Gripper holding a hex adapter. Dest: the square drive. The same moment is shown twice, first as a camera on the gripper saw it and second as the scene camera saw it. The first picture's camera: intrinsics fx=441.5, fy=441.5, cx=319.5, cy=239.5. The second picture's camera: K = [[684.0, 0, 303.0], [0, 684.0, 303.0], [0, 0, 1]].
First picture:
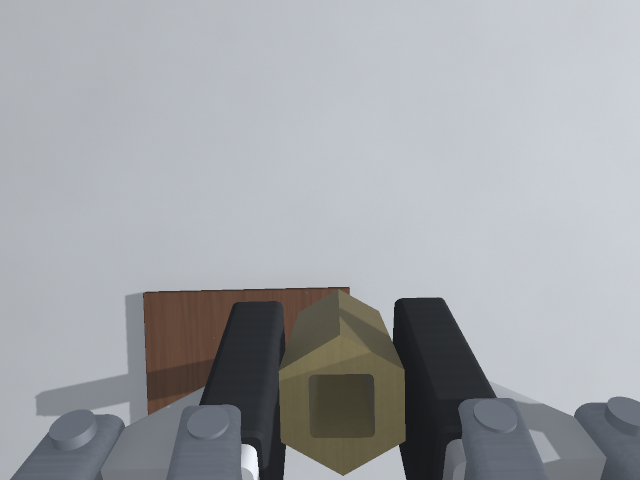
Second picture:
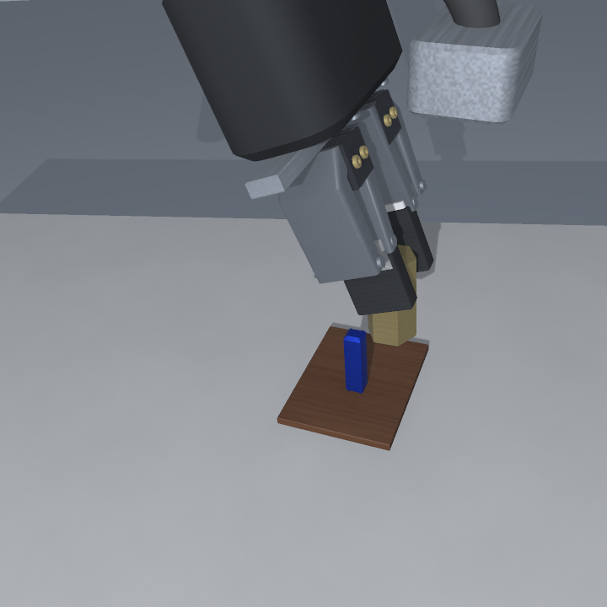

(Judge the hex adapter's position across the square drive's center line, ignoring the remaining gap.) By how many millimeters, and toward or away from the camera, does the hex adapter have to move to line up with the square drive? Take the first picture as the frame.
32.2 mm away from the camera.
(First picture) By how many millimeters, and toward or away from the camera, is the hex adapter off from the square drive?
32.2 mm toward the camera.
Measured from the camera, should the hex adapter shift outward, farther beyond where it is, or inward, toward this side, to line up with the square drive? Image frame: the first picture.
Outward
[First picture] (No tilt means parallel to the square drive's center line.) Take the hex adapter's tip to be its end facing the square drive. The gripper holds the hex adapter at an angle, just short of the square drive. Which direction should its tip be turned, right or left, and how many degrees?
Left, 2 degrees
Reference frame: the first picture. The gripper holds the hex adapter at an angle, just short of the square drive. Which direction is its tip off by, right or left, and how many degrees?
Right, 2 degrees
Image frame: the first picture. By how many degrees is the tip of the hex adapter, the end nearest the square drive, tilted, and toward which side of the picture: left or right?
2° to the right
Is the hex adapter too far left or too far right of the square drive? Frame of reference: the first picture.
right
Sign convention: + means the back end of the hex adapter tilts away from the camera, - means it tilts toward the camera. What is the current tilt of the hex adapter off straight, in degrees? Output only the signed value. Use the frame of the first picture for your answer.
+2
